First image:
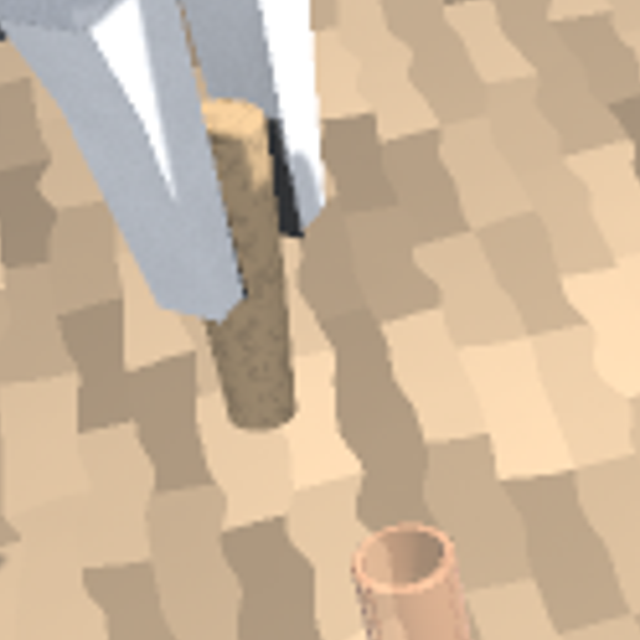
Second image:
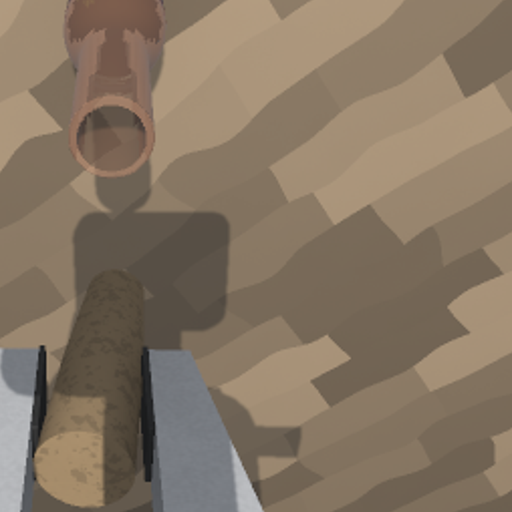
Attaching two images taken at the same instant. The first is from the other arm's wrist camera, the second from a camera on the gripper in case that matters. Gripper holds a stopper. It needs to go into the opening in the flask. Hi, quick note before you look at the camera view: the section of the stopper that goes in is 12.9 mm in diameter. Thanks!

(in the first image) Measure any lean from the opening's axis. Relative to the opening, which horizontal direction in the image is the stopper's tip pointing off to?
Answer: Left
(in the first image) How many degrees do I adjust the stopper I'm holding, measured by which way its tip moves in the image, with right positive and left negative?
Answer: 4°
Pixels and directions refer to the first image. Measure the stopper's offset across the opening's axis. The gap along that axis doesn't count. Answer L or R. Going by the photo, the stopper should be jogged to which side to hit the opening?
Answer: R
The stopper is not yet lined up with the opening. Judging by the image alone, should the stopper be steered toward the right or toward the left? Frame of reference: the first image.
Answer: Toward the right
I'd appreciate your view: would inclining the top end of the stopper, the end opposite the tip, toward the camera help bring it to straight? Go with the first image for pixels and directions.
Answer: Yes
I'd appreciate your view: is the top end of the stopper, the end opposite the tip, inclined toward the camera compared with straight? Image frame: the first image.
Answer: No
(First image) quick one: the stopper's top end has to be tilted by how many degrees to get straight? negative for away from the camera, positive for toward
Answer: +3°
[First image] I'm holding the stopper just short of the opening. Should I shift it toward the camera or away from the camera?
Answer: I should shift it toward the camera.
